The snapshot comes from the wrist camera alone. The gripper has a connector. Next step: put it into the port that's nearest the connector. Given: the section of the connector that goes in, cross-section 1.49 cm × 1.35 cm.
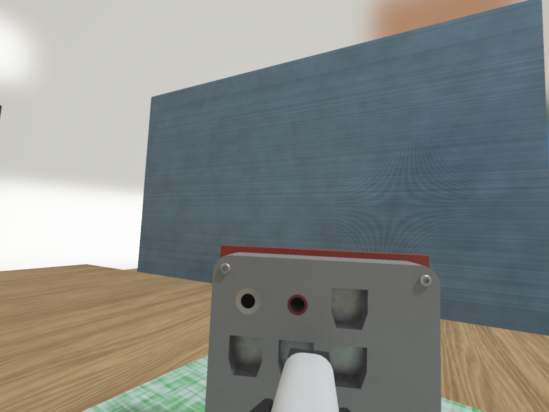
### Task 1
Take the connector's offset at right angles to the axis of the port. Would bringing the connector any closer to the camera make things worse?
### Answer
Yes
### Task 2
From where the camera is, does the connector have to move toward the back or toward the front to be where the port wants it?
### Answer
back
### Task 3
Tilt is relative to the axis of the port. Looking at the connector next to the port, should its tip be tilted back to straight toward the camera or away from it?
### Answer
Its tip should be tilted back toward the camera.
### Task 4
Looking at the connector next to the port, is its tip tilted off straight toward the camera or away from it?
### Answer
Its tip is tilted off away from the camera.
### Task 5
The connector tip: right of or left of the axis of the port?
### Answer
Right
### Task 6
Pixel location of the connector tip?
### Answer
(308, 372)
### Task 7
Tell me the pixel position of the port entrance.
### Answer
(295, 361)
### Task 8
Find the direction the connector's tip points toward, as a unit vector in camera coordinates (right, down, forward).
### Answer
[0.14, 0.16, 0.98]
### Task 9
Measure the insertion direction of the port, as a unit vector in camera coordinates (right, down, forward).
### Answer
[0.13, 0.09, 0.99]
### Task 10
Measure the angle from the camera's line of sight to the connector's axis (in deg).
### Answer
21 degrees
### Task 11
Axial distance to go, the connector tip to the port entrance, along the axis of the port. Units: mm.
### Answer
13.6 mm
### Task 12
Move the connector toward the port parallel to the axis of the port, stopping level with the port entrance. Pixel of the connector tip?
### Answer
(308, 355)
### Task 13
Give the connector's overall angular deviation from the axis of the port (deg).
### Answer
5 degrees
